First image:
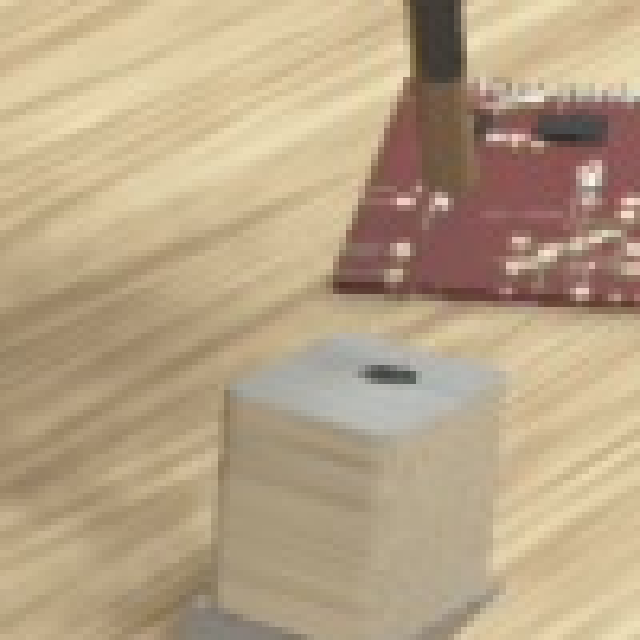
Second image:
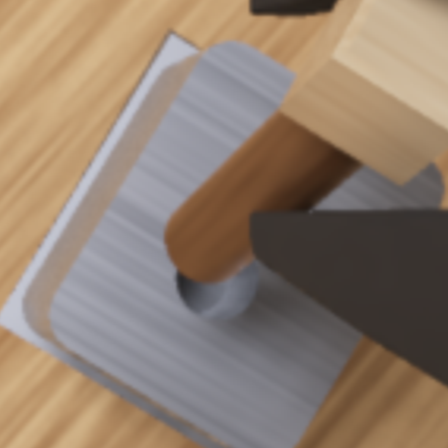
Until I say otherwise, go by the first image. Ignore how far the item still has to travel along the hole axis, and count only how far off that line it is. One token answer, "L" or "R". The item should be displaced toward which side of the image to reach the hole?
L
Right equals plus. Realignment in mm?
-4.0 mm
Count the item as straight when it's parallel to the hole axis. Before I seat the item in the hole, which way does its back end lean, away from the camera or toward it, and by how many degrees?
Toward the camera, by 17 degrees.
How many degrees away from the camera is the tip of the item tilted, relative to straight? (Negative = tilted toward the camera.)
17°
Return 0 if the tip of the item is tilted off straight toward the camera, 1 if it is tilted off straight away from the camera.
1
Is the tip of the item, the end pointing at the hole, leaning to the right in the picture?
Yes
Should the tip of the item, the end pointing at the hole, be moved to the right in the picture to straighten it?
No
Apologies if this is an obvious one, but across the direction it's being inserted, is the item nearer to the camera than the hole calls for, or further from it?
nearer
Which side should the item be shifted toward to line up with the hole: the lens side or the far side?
the far side
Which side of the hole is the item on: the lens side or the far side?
the lens side
